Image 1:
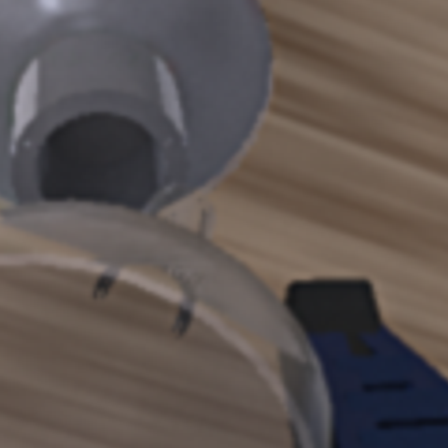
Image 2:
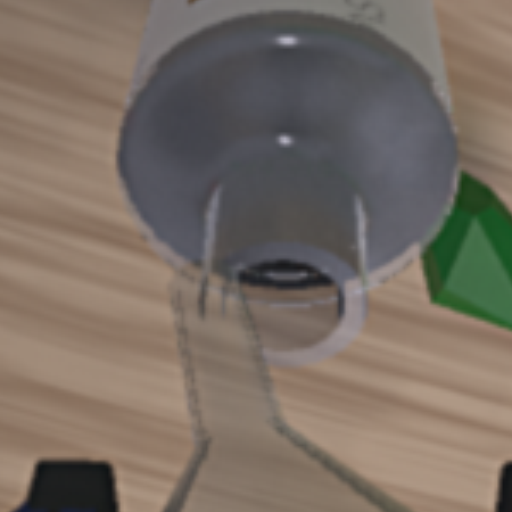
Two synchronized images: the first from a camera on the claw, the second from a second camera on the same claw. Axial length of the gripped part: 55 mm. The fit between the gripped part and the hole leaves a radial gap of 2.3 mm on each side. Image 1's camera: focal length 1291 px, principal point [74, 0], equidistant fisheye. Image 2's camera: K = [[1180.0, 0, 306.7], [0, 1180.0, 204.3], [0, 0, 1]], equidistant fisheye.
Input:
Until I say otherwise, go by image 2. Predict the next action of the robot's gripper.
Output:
Tilt the gripped part's tail end 15° to the left and 6° toward the viewer, pivoting on its tip. Shift the gripped part 0.94 cm to the right and 0.43 cm away from the viewer. Then slide it straight in.
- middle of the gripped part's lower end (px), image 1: [181, 217]
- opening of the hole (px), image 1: [100, 171]
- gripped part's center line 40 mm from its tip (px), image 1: [103, 392]
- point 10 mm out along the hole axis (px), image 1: [102, 215]
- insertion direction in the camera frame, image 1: [-0.01, -0.34, 0.94]
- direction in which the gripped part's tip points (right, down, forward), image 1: [0.24, -0.21, 0.95]
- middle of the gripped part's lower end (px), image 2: [202, 282]
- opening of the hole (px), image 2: [283, 307]
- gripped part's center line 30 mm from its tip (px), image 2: [258, 506]
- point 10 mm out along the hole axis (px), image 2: [281, 368]
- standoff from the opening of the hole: 0.16 cm
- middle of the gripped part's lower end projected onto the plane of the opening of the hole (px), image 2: [203, 273]
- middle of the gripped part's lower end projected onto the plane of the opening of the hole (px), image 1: [180, 210]
